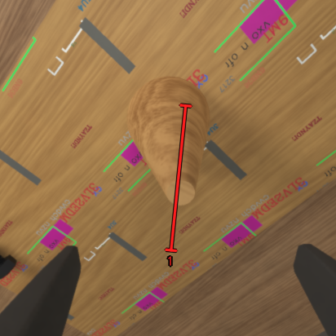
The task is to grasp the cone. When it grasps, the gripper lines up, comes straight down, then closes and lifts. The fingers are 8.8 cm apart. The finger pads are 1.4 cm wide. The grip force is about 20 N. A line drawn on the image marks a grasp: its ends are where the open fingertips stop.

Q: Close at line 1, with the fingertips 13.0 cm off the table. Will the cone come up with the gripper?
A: Yes.
